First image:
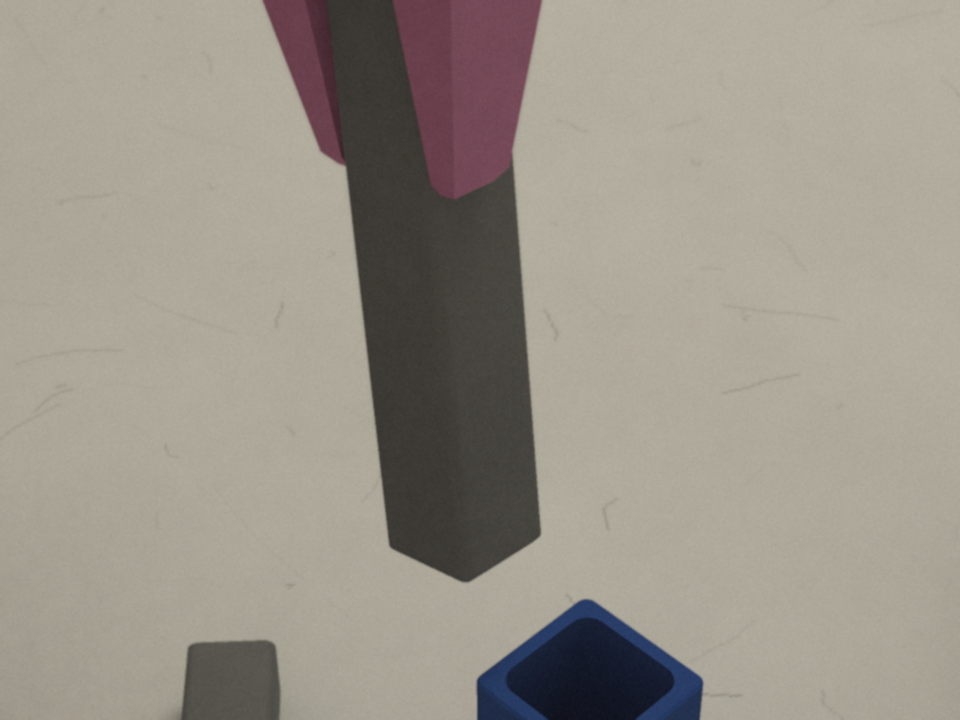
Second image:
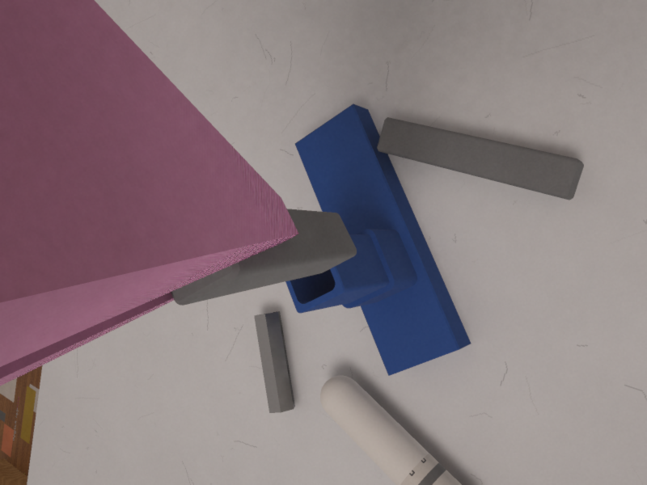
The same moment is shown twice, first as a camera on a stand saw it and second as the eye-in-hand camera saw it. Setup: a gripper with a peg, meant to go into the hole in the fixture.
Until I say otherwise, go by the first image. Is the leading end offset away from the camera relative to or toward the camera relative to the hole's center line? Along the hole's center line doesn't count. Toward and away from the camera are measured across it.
Away
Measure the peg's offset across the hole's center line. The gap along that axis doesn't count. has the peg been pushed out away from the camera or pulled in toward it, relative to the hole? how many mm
pushed out away from the camera, 10.6 mm
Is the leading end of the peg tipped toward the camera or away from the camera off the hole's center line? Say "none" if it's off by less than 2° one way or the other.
Toward
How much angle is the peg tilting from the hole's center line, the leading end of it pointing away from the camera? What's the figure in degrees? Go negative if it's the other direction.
-13
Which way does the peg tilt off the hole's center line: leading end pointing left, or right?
Right
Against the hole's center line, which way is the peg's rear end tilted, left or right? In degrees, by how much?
4° left
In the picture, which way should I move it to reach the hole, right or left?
right
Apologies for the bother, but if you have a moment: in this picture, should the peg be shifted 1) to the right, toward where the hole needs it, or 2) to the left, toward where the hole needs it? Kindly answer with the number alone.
1
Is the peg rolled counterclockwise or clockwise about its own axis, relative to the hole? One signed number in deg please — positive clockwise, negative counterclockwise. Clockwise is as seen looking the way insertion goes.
-2
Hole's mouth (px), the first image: [589, 680]
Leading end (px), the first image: [465, 545]
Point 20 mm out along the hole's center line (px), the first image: [594, 568]
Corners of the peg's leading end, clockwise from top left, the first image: [394, 550], [465, 508], [536, 539], [466, 584]
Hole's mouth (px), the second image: [309, 274]
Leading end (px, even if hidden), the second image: [328, 243]
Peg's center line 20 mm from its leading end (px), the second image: [305, 244]
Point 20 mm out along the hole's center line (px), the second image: [273, 278]
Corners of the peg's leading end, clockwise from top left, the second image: [302, 234], [336, 214], [355, 252], [320, 270]
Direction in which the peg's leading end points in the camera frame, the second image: [0.32, -0.03, 0.95]
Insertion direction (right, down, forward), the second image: [0.53, -0.02, 0.84]
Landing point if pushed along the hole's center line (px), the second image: [349, 242]
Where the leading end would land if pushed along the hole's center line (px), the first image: [466, 615]
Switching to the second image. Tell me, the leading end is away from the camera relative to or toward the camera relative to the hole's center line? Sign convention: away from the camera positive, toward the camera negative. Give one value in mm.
-16.3
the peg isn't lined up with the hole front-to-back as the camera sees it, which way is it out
forward, toward the camera
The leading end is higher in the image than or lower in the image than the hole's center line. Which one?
Higher
